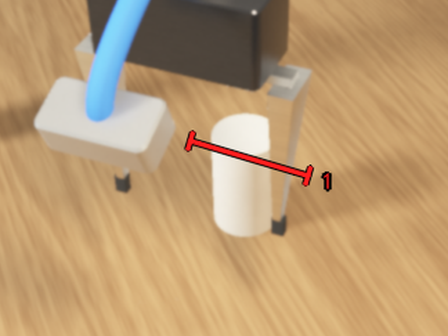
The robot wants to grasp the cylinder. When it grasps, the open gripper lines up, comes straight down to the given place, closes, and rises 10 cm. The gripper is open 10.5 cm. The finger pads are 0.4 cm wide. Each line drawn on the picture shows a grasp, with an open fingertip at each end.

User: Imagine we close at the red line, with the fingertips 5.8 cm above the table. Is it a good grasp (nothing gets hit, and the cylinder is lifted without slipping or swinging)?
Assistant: Yes.
